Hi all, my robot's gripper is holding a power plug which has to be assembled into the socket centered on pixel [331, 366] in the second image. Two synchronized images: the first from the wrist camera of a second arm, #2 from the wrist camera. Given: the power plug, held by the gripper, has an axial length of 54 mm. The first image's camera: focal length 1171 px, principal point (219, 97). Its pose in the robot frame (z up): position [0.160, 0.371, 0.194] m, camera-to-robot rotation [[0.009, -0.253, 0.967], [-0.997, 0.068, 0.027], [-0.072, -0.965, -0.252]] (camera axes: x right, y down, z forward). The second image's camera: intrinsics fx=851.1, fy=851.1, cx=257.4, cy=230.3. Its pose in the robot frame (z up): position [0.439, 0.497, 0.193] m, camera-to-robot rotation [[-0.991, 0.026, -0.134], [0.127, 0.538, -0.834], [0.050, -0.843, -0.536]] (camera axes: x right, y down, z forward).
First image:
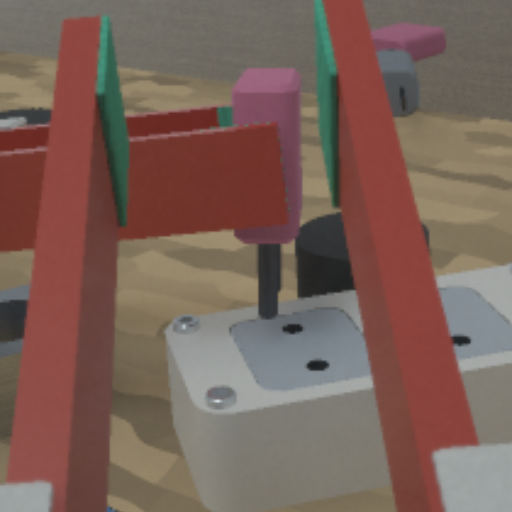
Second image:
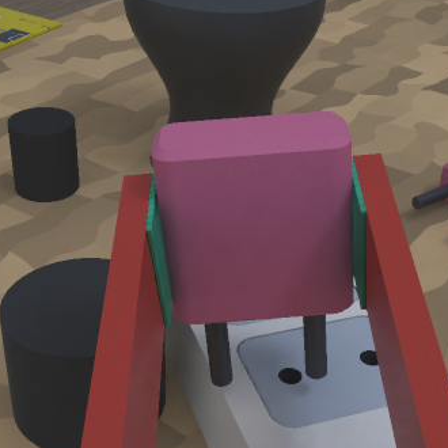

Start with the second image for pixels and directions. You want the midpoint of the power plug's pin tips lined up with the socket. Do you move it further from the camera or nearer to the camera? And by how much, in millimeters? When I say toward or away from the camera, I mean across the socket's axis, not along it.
10.2 mm further
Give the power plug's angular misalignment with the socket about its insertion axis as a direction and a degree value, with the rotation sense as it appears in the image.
clockwise 18 deg
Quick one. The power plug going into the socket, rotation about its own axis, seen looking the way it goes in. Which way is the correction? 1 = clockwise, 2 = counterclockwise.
2
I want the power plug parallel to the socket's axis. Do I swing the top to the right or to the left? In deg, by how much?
7° right
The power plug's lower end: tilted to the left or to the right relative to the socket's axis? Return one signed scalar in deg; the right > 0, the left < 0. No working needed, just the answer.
7
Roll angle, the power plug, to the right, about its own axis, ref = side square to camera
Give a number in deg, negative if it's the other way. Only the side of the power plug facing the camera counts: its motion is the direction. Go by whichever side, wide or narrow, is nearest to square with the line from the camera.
0
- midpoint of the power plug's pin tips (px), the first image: (270, 303)
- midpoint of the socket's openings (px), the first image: (304, 346)
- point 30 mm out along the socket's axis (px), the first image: (297, 220)
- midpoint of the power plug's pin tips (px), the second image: (269, 377)
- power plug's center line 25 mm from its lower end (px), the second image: (261, 273)
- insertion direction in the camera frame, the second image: [-0.05, 0.84, 0.54]
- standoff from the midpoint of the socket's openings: 4.2 mm
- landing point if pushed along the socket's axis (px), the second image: (268, 393)
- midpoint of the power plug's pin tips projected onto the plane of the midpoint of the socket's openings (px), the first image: (271, 319)
